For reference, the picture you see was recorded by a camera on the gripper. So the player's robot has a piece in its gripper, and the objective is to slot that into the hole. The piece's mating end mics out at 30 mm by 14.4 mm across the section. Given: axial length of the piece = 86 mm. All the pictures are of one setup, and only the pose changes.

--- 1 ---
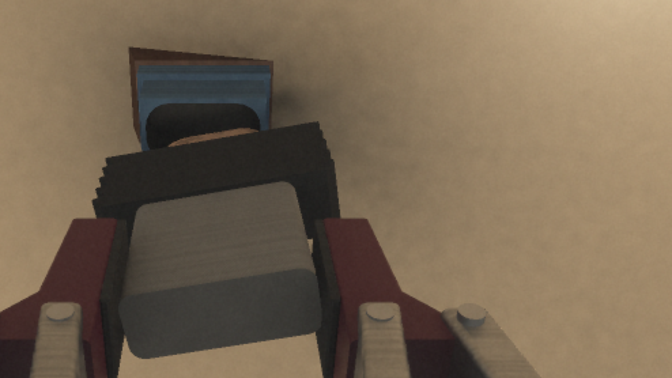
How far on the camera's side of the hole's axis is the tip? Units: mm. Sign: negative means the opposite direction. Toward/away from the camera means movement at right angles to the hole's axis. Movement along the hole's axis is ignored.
-1.7
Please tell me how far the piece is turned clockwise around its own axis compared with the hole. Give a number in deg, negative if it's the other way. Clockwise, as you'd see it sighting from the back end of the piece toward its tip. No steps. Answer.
-10
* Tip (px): (216, 152)
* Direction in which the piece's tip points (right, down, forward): [-0.01, -0.47, 0.88]
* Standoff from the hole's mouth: 9.9 mm

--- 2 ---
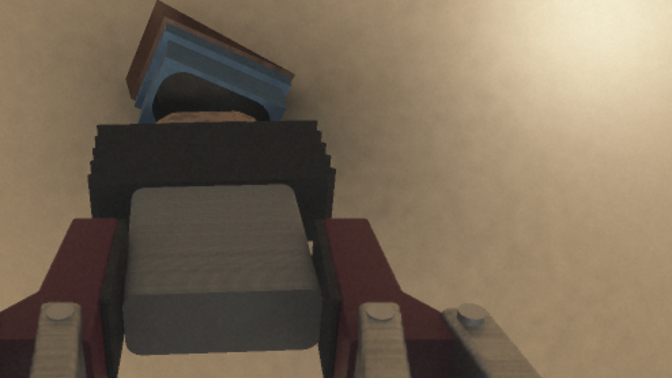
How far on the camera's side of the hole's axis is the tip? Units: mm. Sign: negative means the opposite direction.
-2.8
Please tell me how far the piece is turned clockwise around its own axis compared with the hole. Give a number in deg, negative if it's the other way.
-24
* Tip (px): (206, 131)
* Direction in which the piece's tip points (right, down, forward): [-0.05, -0.56, 0.83]
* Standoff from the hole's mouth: 4.3 mm

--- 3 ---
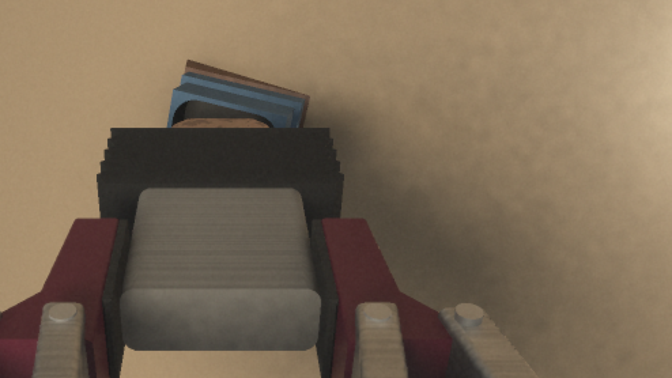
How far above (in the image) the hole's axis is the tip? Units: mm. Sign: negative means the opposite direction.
+4.5
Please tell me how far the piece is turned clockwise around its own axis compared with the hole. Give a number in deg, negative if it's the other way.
-10
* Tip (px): (220, 138)
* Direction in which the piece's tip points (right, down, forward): [0.00, -0.53, 0.85]
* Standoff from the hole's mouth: 22.4 mm

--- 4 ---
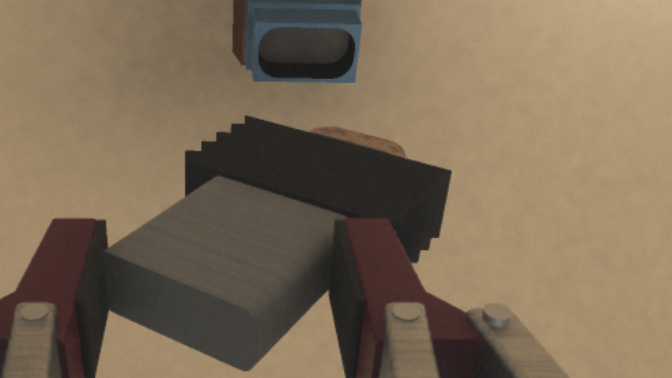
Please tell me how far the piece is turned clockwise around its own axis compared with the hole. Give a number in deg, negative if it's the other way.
-1
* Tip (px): (362, 154)
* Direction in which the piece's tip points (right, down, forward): [0.56, -0.44, 0.70]
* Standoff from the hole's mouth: 76.5 mm

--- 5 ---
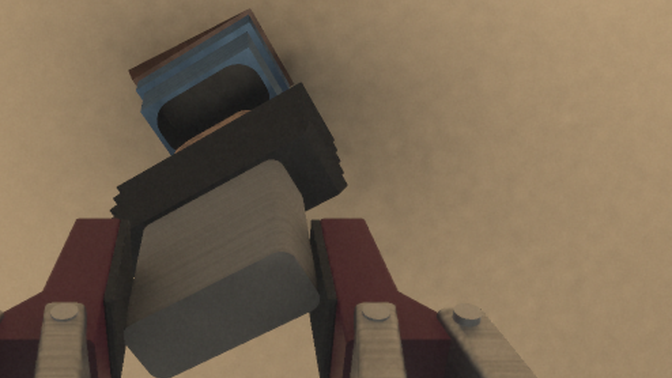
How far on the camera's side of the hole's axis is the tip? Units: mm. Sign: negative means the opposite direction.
-5.6
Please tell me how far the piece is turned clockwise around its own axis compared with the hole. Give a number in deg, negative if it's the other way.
0
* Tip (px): (223, 143)
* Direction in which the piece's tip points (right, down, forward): [0.01, -0.51, 0.86]
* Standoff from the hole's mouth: 10.8 mm

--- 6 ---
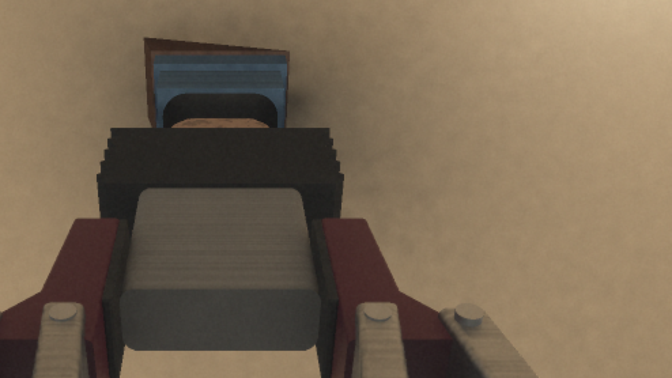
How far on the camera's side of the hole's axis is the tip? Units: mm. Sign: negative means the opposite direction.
0.0
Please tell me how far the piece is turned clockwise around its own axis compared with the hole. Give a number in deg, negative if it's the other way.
0
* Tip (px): (220, 138)
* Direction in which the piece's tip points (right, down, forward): [0.00, -0.53, 0.85]
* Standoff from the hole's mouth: 11.0 mm

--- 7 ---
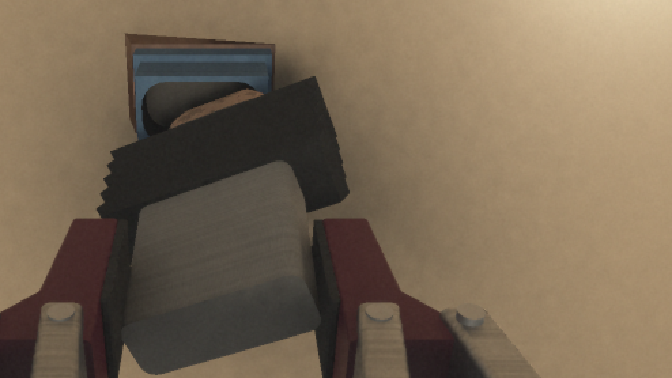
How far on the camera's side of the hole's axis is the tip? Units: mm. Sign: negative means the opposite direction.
-0.4
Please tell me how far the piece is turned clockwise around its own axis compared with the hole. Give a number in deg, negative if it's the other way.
-22
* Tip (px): (223, 118)
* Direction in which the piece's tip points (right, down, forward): [0.01, -0.61, 0.80]
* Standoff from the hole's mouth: 2.4 mm

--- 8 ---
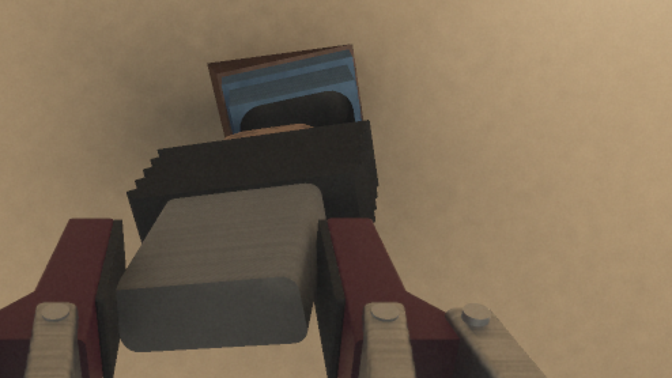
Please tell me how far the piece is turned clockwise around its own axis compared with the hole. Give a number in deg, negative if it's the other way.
0
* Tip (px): (274, 147)
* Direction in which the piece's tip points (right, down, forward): [0.21, -0.49, 0.85]
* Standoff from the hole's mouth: 12.1 mm
